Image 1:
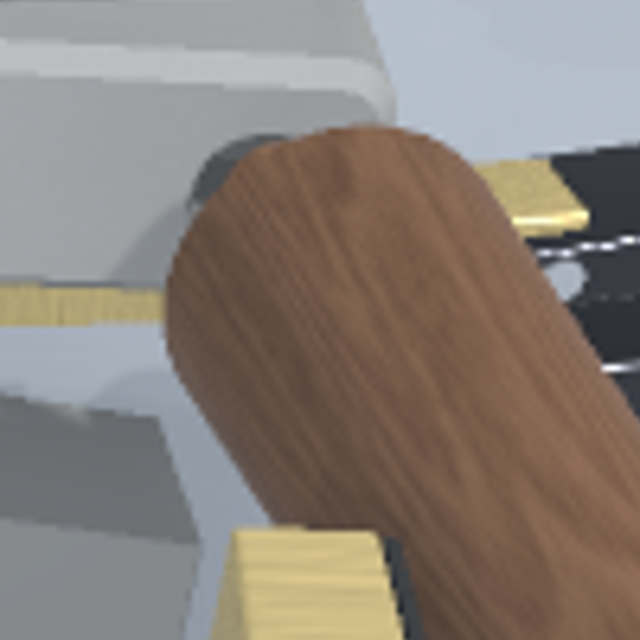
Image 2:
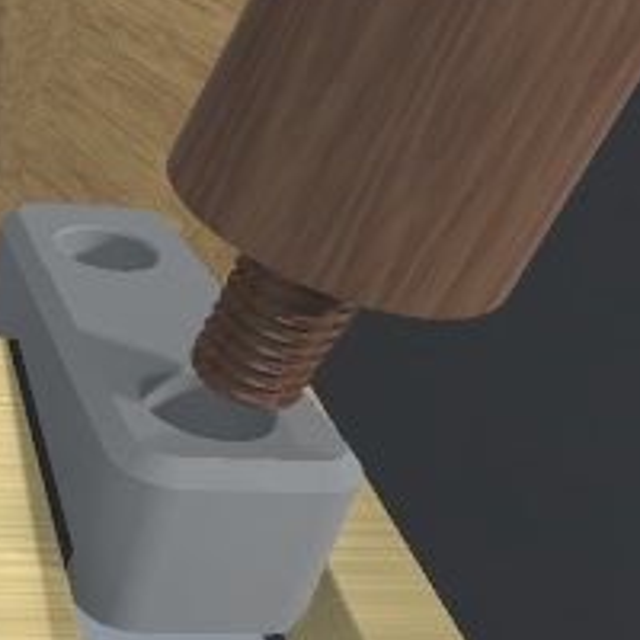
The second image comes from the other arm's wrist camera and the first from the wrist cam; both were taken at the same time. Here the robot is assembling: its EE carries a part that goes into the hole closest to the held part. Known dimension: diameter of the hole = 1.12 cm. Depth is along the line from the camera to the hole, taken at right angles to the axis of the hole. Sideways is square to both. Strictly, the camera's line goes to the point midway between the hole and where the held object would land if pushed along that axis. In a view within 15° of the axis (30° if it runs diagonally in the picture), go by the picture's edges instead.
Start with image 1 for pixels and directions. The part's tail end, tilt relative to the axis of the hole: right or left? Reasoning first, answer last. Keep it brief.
Tip at [275, 196]
50 mm back along its center line: [504, 553]
If it were straight, that would be at [381, 618]
The difference has a component of 134.3 px right
At about 16.59 px/mm, that's 134.3 / 16.59 = 8.1 mm
Its tail end leans asin(8.1 / 50) = 9° that way, so its tip points left
Answer: right
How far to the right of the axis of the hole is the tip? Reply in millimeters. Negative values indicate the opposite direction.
1.2
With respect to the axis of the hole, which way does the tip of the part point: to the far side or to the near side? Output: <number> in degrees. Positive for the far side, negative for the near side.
3
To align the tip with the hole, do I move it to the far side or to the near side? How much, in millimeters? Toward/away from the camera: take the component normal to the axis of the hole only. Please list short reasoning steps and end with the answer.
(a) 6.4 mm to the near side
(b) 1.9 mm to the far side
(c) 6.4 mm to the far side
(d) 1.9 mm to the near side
Image 1: tip at [275, 196], hole at [260, 200]
Image 2: tip at [242, 375], hole at [206, 401]
Let g be the gap along the axis, d the offset away from image 1's camera, and s the offset to the right in image 1
s ≈ 1.2 mm
In image 1 it looks 0.0 mm out along the axis: 0.53 g + 0.85 d - 0.01 s = 0.0
In image 2 it looks 3.0 mm out along the axis: 0.87 g - 0.37 d - 0.32 s = 3.0
Solving: g = 3.1 mm, d = -1.9 mm
Answer: b
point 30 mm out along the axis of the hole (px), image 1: [314, 422]
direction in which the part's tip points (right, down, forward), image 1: [-0.20, -0.57, 0.80]
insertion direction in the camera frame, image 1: [-0.06, -0.65, 0.76]
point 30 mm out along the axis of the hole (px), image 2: [314, 61]
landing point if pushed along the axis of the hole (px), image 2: [232, 405]
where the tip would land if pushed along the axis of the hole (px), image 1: [270, 176]
